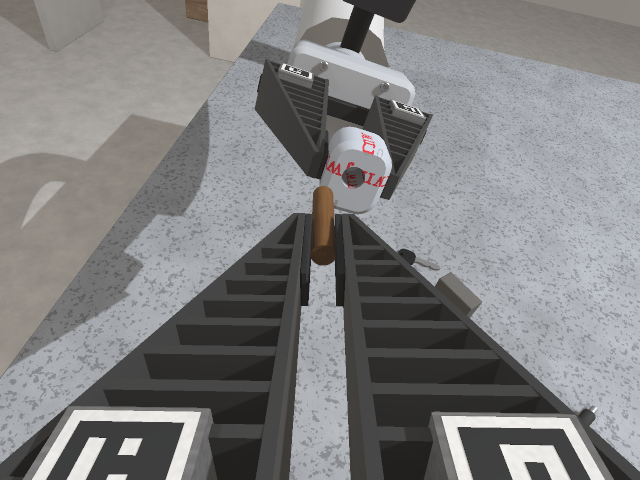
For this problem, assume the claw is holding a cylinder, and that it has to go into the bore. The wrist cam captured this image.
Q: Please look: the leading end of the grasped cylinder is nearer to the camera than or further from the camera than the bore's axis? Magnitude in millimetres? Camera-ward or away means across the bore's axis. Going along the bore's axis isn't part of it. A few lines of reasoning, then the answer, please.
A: Leading end at (323, 195), bore at (353, 177)
Gap along the axis ≈ 14.8 mm
Pushed straight in, it lands at (323, 175)
Its miss has a component of 4.2 px nearer to the camera
Scale that way ≈ 2.72 px/mm
Offset = 4.2 / 2.72 = 1.5 mm
Answer: Nearer, 1.5 mm

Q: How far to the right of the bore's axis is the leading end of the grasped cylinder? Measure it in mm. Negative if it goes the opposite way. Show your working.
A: Leading end at (323, 195), bore at (353, 177)
Gap along the axis ≈ 14.8 mm
Pushed straight in, it lands at (323, 175)
Its miss has a component of 29.9 px to the left
Scale that way ≈ 2.93 px/mm
Offset = 29.9 / 2.93 = 10.2 mm
Answer: -10.2

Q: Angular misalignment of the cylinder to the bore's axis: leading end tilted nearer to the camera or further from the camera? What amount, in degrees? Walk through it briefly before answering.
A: If it were straight, the cylinder would be seen about 26° from end-on
It's seen about 28° from end-on
Its tail end leans 28 - 26 = 2° further from the camera, so its leading end points nearer to the camera
Answer: Nearer, 2°
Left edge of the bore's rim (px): (341, 178)
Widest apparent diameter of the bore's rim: 24 px
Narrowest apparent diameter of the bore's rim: 22 px
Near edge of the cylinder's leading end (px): (322, 185)
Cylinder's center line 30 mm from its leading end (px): (323, 252)
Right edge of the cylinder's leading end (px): (333, 194)
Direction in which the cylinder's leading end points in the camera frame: [0.00, -0.58, 0.82]
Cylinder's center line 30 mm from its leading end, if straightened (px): (322, 248)
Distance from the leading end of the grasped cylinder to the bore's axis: 10.3 mm
